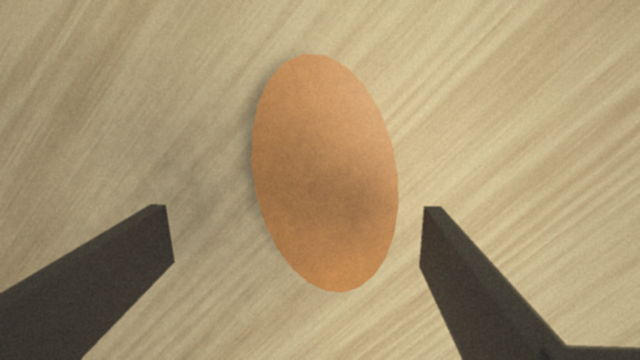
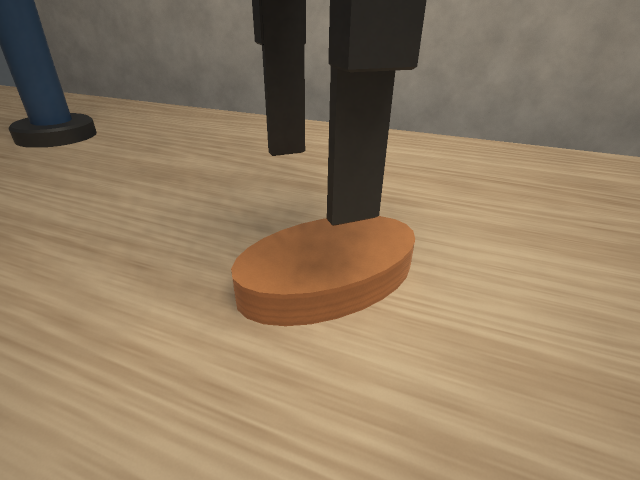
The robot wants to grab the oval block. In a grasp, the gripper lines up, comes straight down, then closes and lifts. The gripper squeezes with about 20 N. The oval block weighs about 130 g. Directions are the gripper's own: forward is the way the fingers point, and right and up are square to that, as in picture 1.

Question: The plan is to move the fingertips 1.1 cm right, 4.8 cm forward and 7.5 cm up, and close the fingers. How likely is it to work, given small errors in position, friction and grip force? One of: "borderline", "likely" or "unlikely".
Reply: unlikely

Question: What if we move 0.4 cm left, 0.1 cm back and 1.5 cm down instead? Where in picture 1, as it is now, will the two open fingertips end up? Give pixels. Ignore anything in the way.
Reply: (167, 267) and (407, 272)

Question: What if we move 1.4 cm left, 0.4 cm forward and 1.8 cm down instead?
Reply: (149, 268) and (376, 273)

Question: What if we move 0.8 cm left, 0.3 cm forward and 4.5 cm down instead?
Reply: (172, 327) and (390, 333)

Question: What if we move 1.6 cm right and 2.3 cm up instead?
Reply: (206, 173) and (472, 173)
